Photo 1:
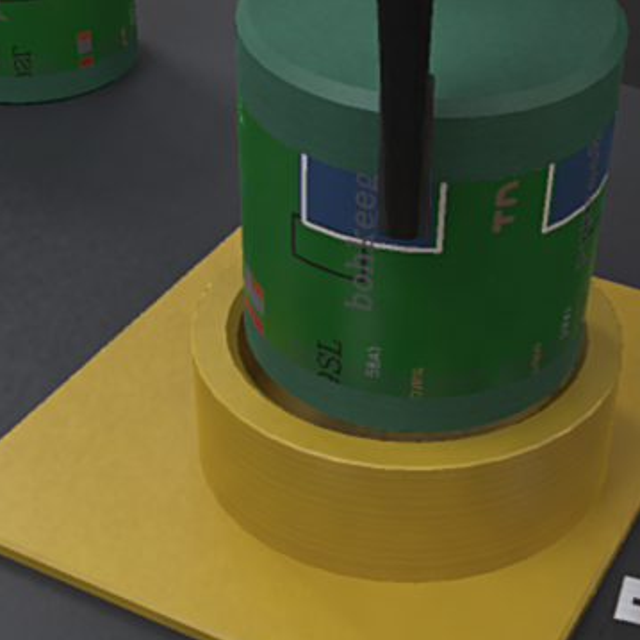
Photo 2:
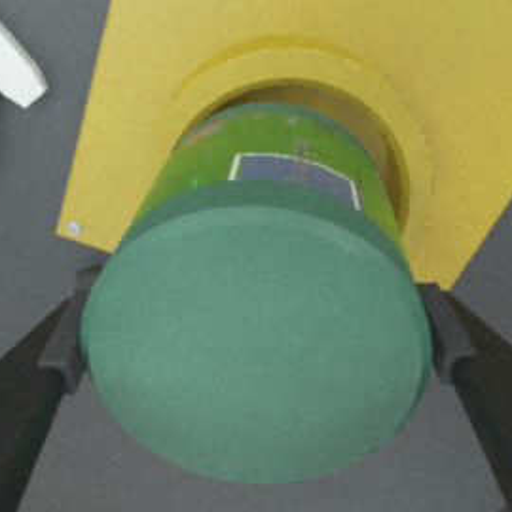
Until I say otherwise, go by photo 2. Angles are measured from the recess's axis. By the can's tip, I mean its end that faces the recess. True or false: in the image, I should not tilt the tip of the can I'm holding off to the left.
False

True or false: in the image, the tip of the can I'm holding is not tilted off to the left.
True

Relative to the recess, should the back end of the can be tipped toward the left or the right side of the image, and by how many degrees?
Toward the right side, 3.2 degrees

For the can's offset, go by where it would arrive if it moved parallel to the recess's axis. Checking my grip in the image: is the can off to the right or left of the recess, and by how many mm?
Left, 4 mm

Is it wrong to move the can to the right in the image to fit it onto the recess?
No

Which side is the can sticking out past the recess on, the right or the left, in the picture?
left

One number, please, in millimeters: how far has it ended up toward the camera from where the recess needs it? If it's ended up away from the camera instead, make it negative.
-1 mm

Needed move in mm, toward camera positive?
1 mm
